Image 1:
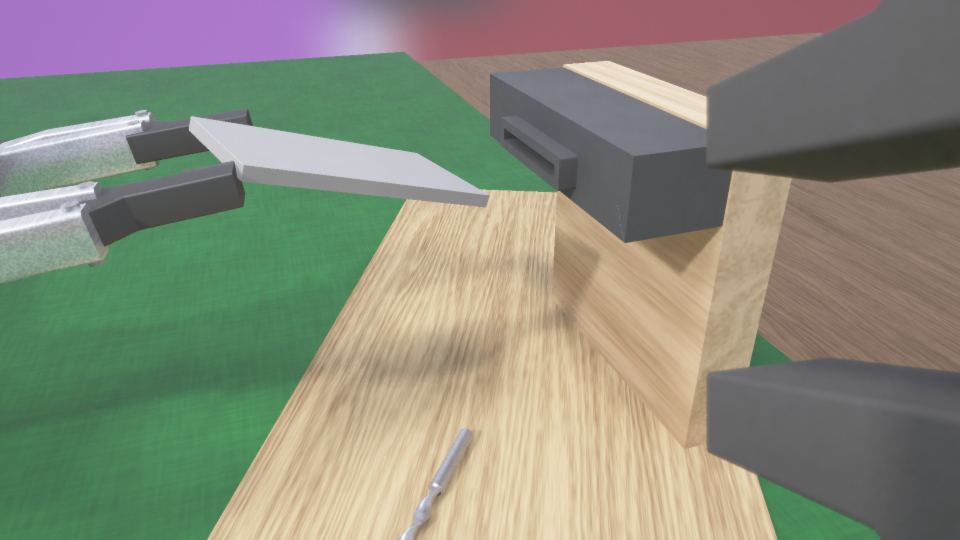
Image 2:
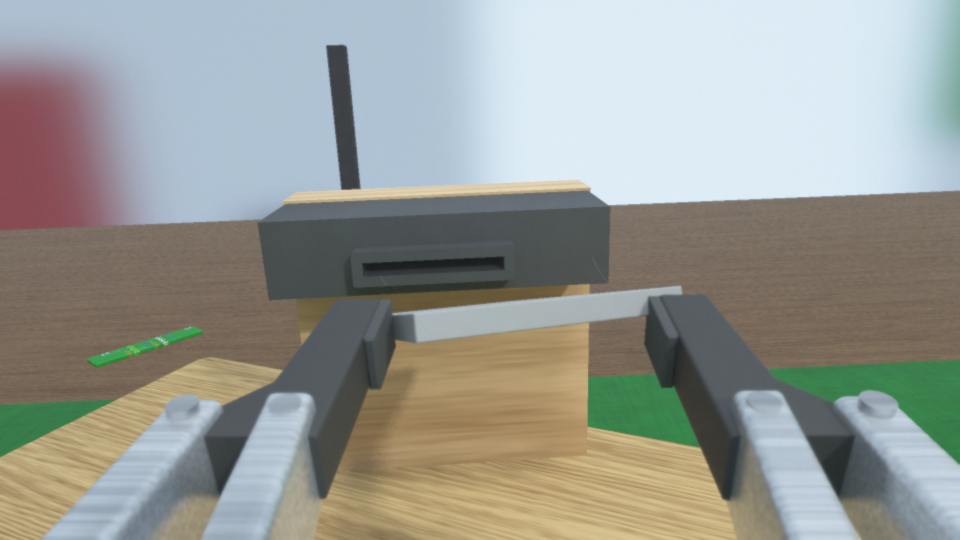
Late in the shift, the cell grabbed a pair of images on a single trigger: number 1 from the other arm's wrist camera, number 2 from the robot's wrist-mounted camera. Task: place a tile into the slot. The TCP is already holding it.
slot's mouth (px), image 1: (527, 151)
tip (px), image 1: (449, 178)
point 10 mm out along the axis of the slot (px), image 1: (505, 153)
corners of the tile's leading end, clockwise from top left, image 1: (417, 153), (490, 195), (486, 207), (414, 164)
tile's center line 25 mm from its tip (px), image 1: (400, 171)
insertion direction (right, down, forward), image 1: [0.94, -0.16, 0.29]
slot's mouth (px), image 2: (433, 266)
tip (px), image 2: (435, 316)
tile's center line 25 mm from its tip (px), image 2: (454, 315)
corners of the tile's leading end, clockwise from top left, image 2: (352, 317), (509, 301), (511, 315), (353, 333)
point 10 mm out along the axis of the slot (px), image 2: (433, 273)
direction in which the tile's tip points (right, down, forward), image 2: [-0.32, 0.07, 0.95]
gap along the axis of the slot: 36.2 mm
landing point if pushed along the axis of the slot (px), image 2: (437, 284)
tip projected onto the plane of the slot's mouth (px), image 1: (527, 168)
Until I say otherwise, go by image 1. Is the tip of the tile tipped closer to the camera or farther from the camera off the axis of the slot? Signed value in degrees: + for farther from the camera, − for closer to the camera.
+23
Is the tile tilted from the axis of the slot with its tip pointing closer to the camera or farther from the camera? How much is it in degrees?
23° farther
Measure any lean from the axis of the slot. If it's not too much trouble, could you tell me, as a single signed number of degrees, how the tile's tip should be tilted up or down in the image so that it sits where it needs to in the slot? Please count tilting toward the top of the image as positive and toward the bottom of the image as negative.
+12°
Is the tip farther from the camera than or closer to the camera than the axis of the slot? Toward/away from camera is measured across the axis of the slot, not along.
farther
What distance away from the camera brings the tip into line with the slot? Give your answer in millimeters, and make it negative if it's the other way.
-1.8
